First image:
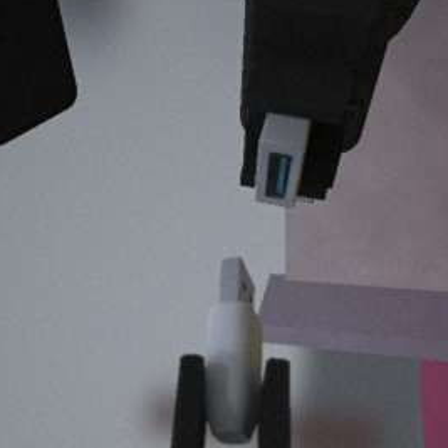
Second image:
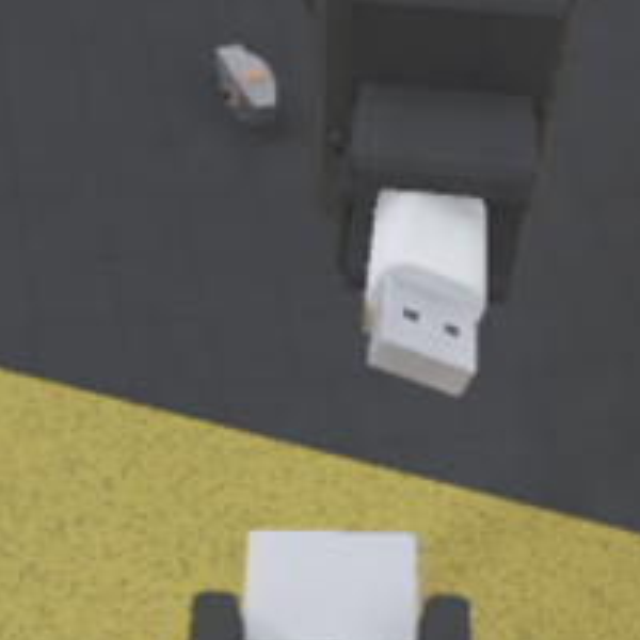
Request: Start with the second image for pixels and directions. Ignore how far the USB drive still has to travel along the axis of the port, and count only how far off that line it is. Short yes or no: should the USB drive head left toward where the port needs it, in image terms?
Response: Yes

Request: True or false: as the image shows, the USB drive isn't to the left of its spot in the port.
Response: True

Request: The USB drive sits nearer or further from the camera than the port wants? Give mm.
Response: Nearer, 3.7 mm.

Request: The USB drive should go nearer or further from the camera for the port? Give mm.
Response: Further, 3.7 mm.

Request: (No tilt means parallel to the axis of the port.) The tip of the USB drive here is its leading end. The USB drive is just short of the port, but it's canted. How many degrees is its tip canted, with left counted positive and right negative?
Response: +4°

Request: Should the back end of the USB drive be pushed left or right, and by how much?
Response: Left, 4°

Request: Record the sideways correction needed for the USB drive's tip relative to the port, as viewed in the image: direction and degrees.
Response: Right, 4°

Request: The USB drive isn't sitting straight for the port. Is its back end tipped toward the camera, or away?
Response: Away

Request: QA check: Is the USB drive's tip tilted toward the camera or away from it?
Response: The tip is tilted 10° toward the camera.
